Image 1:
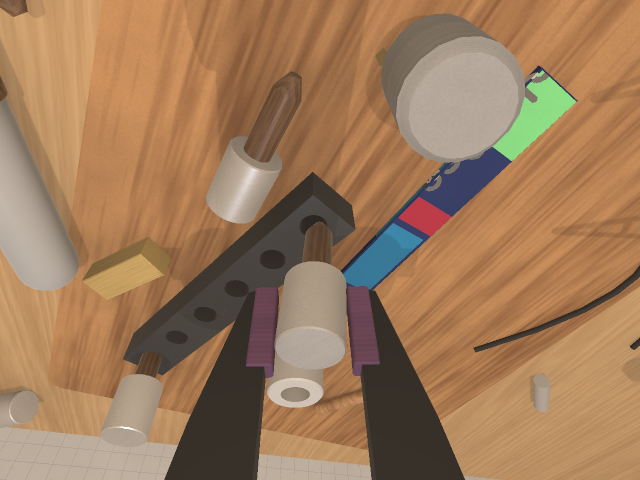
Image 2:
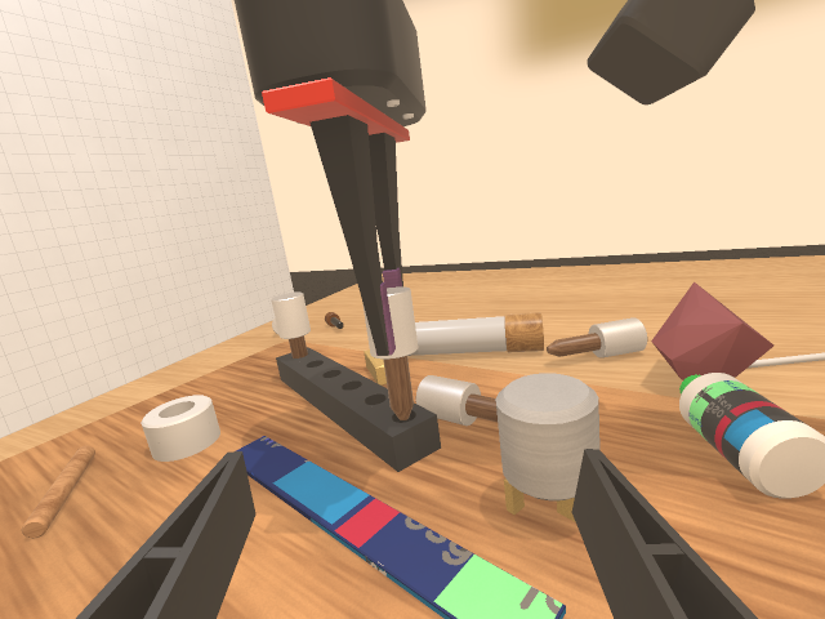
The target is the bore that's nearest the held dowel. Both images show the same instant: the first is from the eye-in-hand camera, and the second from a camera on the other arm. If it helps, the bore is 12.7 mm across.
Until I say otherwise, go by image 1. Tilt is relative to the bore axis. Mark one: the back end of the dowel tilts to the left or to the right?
left
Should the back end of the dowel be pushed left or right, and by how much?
Right, 4°
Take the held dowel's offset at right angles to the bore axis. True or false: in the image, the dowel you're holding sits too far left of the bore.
False
